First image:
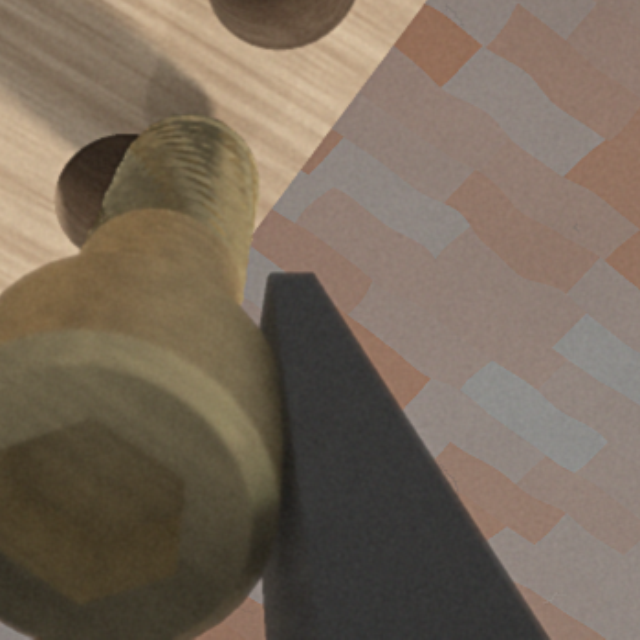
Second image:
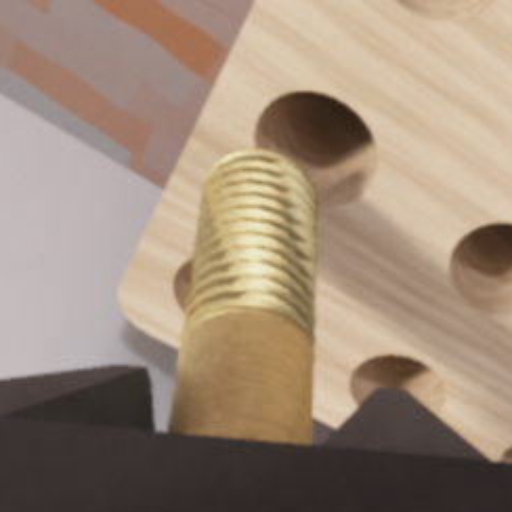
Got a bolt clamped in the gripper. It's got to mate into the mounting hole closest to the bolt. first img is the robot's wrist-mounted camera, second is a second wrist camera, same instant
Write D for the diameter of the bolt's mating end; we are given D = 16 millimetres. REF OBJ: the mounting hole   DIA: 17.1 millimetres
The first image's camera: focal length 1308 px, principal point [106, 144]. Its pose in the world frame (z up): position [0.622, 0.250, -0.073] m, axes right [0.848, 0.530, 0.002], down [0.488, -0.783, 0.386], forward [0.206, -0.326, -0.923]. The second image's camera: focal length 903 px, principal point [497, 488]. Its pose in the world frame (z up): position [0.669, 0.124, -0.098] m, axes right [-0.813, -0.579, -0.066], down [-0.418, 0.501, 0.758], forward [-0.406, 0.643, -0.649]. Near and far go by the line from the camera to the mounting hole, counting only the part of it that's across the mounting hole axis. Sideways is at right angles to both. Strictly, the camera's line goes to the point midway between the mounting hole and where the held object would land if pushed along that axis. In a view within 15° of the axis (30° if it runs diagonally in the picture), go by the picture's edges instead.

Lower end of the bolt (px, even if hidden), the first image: [191, 178]
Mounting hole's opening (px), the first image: [126, 200]
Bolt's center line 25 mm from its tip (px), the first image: [164, 264]
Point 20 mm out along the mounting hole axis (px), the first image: [130, 282]
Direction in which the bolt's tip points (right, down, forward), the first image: [0.16, -0.30, 0.94]
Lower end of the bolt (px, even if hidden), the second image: [262, 195]
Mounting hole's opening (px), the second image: [316, 151]
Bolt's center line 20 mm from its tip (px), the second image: [253, 295]
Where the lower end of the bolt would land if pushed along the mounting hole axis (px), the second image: [269, 178]
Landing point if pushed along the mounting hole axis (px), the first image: [188, 162]
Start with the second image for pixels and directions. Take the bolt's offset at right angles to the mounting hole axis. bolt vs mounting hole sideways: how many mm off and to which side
4.4 mm, left
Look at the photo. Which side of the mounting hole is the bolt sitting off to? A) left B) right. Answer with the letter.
A
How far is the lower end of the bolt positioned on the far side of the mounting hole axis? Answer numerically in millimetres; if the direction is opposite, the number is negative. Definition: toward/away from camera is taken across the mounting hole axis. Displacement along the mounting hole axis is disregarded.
7.4
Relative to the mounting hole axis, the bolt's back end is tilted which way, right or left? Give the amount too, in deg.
11° right
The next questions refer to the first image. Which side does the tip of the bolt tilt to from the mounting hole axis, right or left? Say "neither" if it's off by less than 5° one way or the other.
Right
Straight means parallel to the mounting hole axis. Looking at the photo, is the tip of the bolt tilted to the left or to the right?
To the right.
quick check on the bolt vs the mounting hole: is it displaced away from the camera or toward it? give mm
toward the camera, 4.1 mm
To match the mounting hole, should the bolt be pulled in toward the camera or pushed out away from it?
Pushed out
